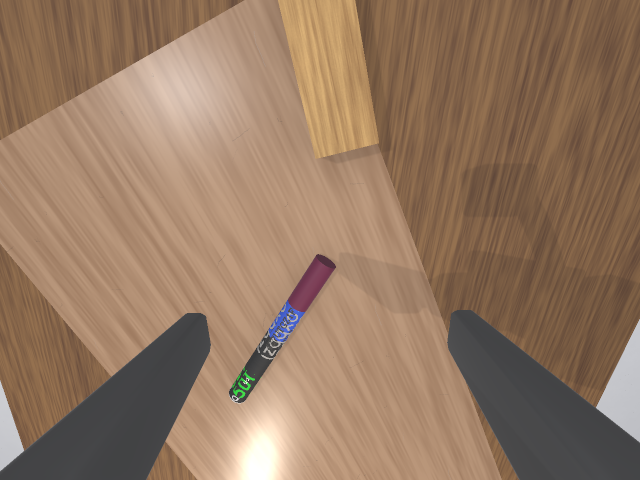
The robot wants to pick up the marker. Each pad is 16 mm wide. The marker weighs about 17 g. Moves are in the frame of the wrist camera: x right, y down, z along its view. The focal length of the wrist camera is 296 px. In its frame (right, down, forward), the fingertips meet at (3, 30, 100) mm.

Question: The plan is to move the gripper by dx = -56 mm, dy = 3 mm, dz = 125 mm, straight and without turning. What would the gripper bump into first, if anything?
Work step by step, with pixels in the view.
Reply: Path of the gripper's tip: (327, 329) to (250, 283)
Height above the table: 114 mm to -3 mm
After 114 mm, a finger hits the marker at (314, 282).
Answer: The marker

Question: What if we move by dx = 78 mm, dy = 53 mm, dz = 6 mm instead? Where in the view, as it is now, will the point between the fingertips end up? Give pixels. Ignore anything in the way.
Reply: (545, 471)

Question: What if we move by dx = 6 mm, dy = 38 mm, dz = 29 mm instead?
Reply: (340, 397)

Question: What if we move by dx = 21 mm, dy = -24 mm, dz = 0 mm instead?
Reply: (390, 257)

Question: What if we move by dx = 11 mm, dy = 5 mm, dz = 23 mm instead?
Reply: (353, 324)

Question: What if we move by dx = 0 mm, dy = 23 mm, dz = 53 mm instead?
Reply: (325, 343)

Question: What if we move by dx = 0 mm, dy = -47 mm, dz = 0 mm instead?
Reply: (327, 190)

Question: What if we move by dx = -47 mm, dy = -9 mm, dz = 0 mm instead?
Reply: (187, 303)
